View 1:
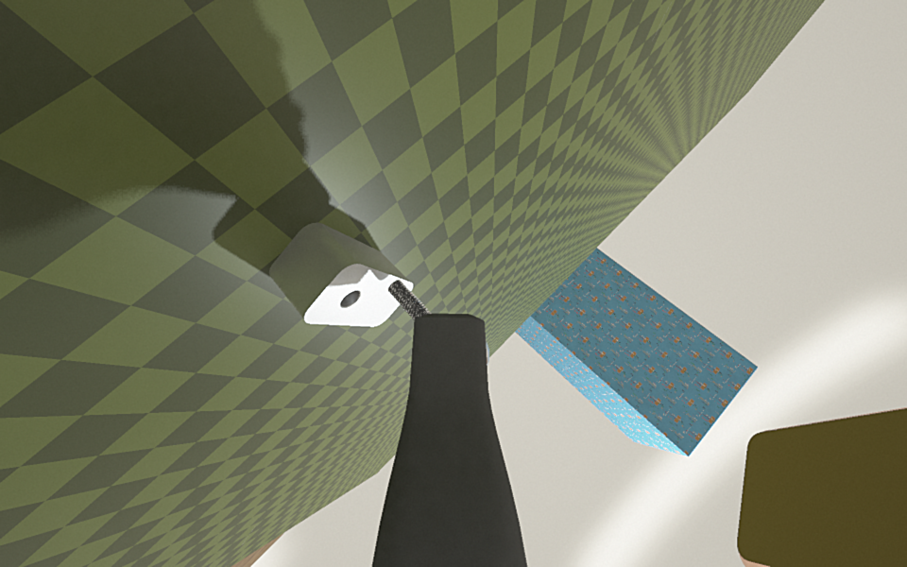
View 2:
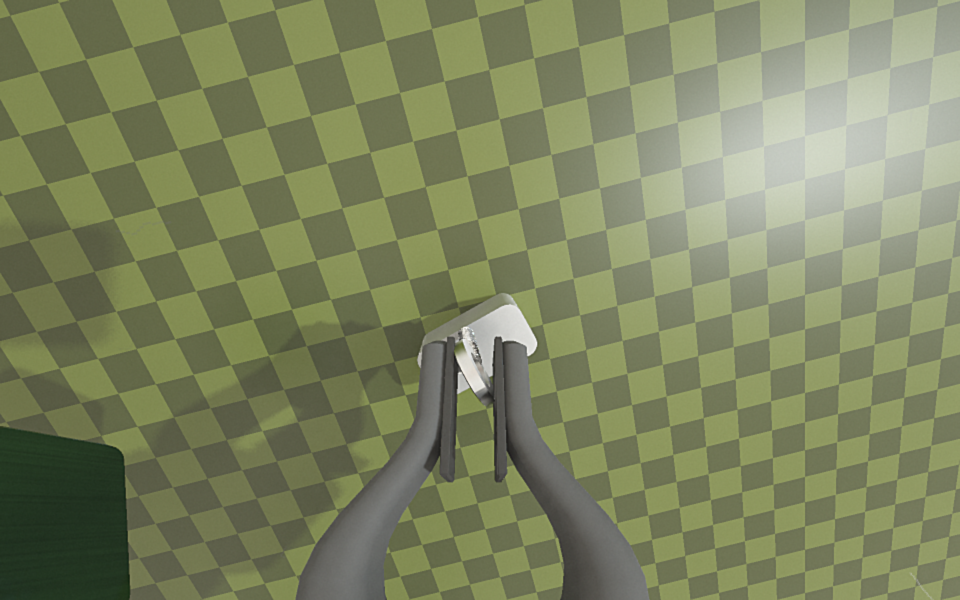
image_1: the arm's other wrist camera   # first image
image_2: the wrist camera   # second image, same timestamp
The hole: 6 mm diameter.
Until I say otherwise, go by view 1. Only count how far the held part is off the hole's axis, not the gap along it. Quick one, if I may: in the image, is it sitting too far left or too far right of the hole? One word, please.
right

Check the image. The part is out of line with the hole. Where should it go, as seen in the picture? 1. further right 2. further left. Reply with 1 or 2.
2

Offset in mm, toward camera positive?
-4.8 mm

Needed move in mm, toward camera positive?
4.8 mm

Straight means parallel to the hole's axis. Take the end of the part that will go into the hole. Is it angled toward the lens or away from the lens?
Toward the lens

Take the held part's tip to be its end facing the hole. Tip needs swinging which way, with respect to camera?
Away from the camera.
